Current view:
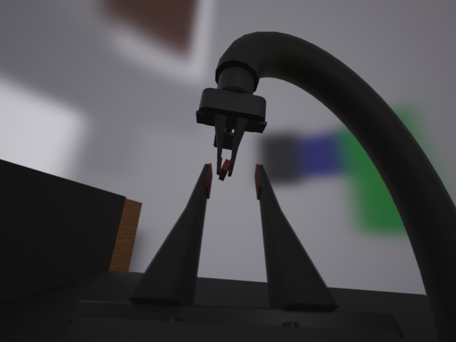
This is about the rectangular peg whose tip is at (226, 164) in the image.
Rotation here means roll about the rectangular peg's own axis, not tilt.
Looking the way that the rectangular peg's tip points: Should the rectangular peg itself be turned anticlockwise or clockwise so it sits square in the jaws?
clockwise
